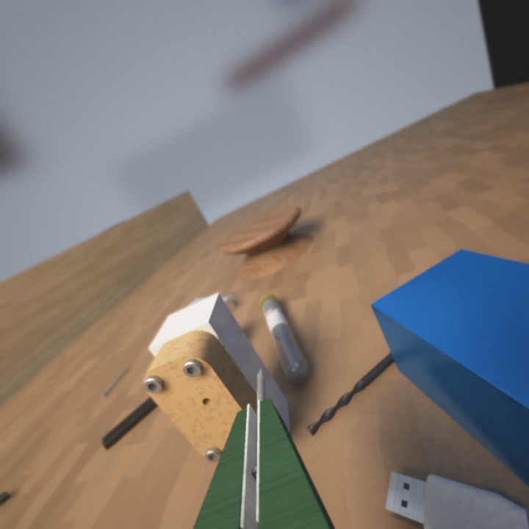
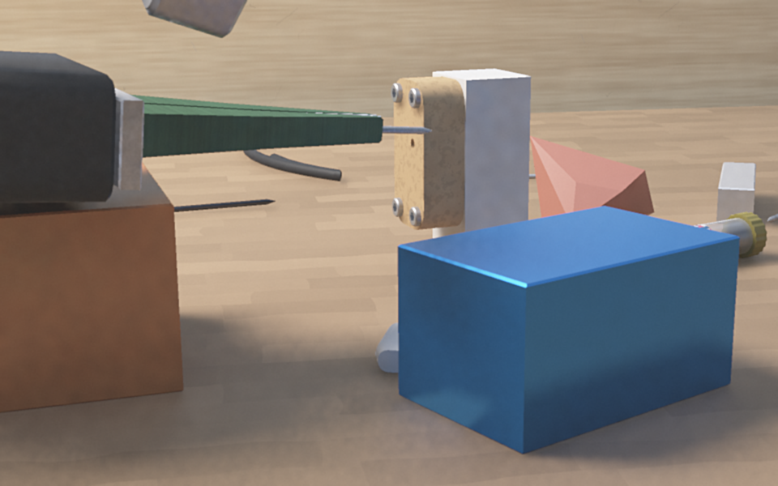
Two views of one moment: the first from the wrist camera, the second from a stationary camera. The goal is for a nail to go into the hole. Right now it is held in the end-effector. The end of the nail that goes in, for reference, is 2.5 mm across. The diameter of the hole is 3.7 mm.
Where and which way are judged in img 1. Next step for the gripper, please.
Tilt the nail's rear end 7.0° farther from the camera, pivoting on its tip. Move the nail 17.2 mm left and 23.4 mm farther from the camera. Then push it straight in.
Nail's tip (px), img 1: [261, 368]
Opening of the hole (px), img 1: [207, 401]
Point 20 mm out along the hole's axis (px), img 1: [193, 455]
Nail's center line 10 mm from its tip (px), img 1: [261, 389]
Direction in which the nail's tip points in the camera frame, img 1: [-0.02, -0.26, 0.97]
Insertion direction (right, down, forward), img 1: [0.01, -0.37, 0.93]
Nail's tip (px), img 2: [431, 130]
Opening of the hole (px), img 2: [412, 143]
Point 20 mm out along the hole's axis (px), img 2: [359, 147]
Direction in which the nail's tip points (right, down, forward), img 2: [0.90, -0.02, 0.44]
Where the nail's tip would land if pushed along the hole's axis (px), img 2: [444, 129]
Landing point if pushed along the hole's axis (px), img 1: [261, 359]
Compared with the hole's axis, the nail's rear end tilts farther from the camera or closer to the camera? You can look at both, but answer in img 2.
Closer
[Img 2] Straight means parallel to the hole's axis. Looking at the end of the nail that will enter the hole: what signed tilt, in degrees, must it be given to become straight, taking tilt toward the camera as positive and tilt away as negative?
5.4°
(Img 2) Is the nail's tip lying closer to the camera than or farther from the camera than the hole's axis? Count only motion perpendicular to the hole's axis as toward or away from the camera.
Closer
